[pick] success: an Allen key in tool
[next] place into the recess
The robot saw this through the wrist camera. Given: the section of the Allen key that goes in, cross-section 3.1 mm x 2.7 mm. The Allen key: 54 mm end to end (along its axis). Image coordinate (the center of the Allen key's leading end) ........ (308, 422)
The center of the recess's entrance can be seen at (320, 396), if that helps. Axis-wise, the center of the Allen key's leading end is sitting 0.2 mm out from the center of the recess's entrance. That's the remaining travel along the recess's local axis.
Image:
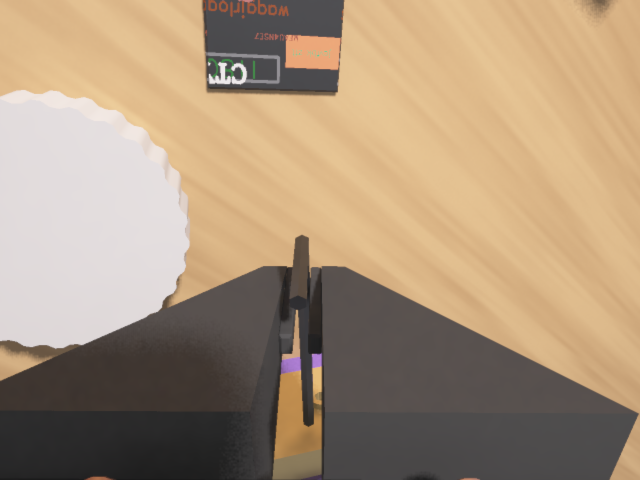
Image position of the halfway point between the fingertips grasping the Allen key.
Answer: (304, 274)
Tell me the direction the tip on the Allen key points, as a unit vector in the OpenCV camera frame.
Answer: [0.01, 0.87, 0.50]
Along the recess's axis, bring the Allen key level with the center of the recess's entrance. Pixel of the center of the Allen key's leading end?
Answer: (308, 422)
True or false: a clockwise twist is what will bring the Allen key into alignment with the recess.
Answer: False
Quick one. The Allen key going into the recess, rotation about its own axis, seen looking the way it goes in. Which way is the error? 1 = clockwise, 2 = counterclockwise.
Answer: 1
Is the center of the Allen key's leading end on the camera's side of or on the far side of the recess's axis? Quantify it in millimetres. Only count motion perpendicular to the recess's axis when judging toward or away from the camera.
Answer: camera's side, 8.8 mm
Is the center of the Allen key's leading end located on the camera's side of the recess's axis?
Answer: yes
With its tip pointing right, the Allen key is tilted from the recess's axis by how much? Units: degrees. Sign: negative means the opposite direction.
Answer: 0
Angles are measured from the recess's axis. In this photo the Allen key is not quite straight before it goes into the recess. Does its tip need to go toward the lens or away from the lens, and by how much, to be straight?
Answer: Toward the lens, 3°
